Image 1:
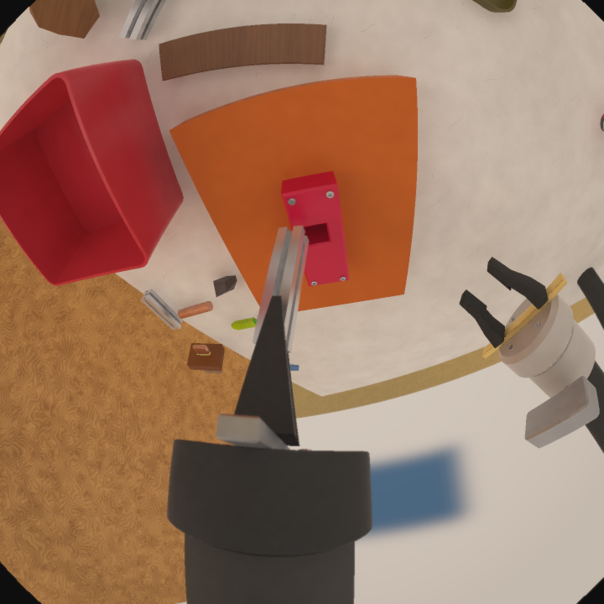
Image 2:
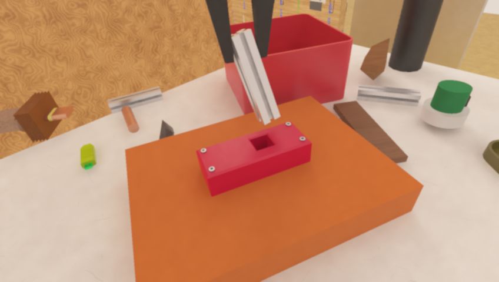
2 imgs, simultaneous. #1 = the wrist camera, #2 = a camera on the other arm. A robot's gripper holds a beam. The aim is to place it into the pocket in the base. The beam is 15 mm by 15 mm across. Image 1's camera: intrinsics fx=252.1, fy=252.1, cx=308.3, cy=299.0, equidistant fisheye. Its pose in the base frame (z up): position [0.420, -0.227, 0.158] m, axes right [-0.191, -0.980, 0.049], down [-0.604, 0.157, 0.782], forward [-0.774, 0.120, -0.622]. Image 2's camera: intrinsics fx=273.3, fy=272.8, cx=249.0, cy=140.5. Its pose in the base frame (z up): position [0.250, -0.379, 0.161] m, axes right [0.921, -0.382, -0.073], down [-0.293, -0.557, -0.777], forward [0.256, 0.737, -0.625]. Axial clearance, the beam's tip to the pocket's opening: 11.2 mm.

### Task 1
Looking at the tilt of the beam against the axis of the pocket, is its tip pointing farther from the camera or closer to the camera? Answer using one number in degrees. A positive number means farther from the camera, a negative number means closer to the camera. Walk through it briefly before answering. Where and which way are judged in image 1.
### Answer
Tip at [294, 234]
30 mm back along its center line: [285, 276]
If it were straight, that would be at [294, 268]
The difference has a component of 9.1 px farther from the camera
At about 1.3 px/mm, that's 9.1 / 1.3 = 7.0 mm
Its rear end leans asin(7.0 / 30) = 13° that way, so its tip points closer to the camera
Final answer: -13
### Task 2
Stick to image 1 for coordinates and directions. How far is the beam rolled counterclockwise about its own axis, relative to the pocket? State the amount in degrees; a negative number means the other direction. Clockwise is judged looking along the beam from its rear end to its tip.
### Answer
3
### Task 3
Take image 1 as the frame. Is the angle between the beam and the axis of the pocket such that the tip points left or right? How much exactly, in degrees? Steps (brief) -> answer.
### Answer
Tip at [294, 234]
30 mm back along its center line: [285, 276]
If it were straight, that would be at [294, 268]
The difference has a component of 10.3 px left
At about 1.84 px/mm, that's 10.3 / 1.84 = 5.6 mm
Its rear end leans asin(5.6 / 30) = 11° that way, so its tip points right
Final answer: 11° right
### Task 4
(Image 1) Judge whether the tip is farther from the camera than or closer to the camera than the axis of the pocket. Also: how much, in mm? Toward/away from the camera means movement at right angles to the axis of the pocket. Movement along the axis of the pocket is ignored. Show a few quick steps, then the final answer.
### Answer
Image 1: tip at [294, 234], pocket at [316, 235]
Image 2: tip at [268, 118], pocket at [262, 141]
Let g be the gap along the axis, d the offset away from image 1's camera, and s the offset to the right in image 1
s ≈ -14.3 mm
In image 1 it looks -2.3 mm out along the axis: 0.6 g + 0.79 d + 0.05 s = -2.3
In image 2 it looks 19.0 mm out along the axis: 0.78 g - 0.15 d - 0.61 s = 19.0
Solving: g = 11.2 mm, d = -10.5 mm
Final answer: 10.5 mm closer
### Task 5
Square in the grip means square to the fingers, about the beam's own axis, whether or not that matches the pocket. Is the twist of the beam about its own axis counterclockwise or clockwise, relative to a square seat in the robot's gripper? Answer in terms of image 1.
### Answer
counterclockwise
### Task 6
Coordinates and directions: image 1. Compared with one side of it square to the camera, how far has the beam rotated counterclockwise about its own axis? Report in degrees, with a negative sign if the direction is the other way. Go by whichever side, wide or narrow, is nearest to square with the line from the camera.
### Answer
25
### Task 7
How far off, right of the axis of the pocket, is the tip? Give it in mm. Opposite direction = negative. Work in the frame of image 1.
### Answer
-14.3
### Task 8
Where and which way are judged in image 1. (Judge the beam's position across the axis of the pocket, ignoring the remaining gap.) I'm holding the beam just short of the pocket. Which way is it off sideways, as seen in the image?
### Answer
Left.
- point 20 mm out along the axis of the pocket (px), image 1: [318, 254]
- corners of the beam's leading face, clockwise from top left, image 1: [278, 227], [302, 225], [309, 241], [286, 242]
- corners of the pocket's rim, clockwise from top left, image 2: [249, 138], [266, 133], [275, 144], [257, 149]
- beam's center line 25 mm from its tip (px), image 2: [258, 91]
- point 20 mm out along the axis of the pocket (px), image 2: [260, 121]
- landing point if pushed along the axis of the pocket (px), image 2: [268, 128]
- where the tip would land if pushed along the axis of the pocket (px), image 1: [294, 224]
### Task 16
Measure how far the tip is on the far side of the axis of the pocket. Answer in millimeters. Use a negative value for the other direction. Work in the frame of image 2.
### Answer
16.5
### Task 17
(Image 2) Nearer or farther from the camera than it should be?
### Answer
farther
